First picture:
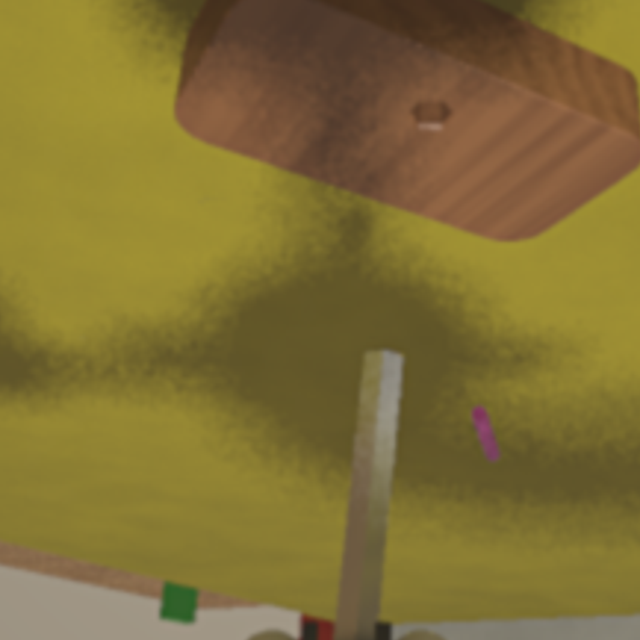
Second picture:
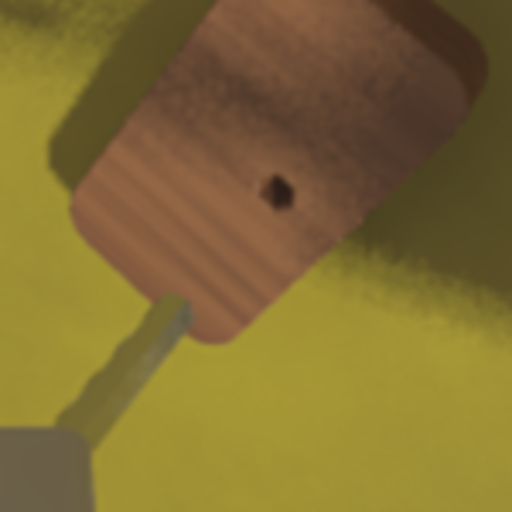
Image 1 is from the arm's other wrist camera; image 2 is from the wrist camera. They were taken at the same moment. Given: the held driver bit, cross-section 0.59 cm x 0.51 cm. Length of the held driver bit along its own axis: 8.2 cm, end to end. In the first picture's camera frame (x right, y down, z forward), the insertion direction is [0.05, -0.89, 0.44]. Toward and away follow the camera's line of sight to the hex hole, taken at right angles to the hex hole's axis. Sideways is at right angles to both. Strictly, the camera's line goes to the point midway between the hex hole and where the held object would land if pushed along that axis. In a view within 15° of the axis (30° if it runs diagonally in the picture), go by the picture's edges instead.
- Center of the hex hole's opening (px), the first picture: (430,115)
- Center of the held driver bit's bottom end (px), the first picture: (383,356)
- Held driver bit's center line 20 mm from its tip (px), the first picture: (369,497)
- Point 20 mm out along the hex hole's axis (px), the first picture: (429,221)
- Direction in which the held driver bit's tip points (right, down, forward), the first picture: [0.11, -0.87, 0.47]
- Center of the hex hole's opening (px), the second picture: (274,193)
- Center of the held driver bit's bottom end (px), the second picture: (176,309)
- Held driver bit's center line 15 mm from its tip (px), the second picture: (125,371)
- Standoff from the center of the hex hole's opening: 44.0 mm
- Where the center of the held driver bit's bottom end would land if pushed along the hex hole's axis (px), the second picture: (295,166)
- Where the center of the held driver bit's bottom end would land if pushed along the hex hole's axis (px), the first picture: (393,102)
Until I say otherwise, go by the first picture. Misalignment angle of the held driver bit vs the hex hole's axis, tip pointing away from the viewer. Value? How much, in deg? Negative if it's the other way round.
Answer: 2
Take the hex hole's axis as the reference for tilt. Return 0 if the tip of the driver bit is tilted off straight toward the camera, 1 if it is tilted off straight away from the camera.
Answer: 1
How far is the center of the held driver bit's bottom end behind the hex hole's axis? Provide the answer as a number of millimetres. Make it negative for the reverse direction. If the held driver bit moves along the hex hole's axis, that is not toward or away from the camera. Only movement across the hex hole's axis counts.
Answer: -3.1
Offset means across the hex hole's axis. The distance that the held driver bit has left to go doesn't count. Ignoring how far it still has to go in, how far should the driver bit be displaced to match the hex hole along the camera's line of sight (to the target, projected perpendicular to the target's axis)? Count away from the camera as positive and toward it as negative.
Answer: +3.1 mm
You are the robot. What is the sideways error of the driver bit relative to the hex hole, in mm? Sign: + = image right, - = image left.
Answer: -6.1 mm
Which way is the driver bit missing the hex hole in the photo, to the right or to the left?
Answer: It's missing it to the left.
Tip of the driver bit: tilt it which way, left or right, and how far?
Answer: 3° to the left
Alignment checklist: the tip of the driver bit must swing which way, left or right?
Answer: left
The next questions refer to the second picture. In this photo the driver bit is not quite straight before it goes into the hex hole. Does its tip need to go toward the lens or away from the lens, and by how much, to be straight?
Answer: Toward the lens, 4°
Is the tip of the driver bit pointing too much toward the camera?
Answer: No
